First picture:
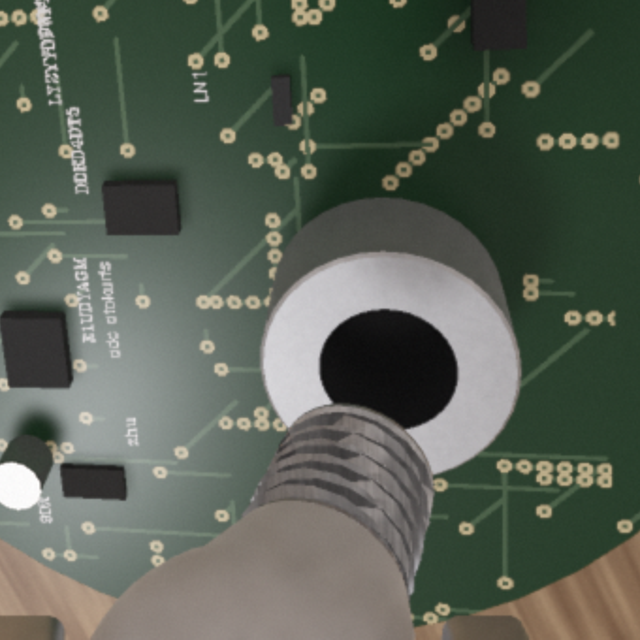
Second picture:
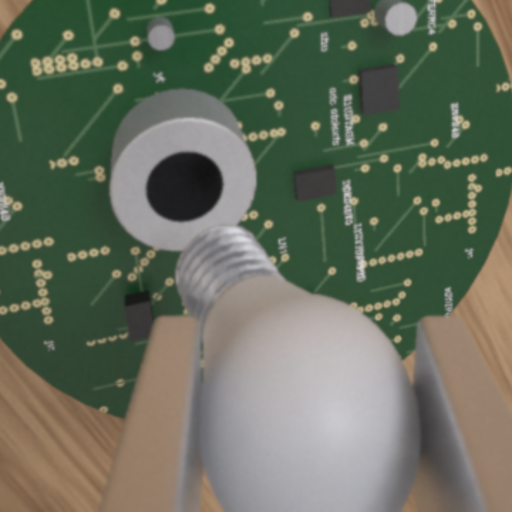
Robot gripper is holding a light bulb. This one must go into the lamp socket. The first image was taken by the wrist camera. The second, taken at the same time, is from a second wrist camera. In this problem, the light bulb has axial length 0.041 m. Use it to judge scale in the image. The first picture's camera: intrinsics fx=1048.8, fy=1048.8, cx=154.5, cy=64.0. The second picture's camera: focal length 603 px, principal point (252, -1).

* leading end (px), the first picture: (356, 469)
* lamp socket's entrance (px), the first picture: (387, 370)
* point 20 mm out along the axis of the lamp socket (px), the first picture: (391, 493)
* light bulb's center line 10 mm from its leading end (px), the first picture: (328, 546)
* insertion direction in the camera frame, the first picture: [0.19, -0.26, 0.95]
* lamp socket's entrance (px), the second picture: (185, 187)
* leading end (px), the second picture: (216, 263)
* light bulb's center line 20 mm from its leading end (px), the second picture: (271, 355)
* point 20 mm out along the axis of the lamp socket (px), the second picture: (196, 254)
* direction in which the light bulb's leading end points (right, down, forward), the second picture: [-0.40, -0.18, 0.90]
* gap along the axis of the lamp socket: 20.1 mm
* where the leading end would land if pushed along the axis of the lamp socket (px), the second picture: (202, 195)
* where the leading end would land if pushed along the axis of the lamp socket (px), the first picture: (358, 350)
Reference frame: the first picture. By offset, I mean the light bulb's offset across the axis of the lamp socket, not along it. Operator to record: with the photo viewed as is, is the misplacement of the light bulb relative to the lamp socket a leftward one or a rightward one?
Leftward
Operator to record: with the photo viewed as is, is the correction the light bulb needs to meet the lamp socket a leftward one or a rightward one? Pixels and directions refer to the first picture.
Rightward
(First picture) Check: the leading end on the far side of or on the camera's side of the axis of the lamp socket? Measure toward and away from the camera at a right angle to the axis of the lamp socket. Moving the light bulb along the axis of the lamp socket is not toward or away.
camera's side
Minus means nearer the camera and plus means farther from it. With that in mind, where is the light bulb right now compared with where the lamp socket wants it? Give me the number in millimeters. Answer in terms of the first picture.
-2.2 mm
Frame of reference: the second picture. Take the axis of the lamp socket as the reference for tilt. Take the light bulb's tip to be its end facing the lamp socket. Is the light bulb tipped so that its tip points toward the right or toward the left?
Its tip points toward the left.
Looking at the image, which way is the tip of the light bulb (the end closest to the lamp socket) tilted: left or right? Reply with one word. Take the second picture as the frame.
left
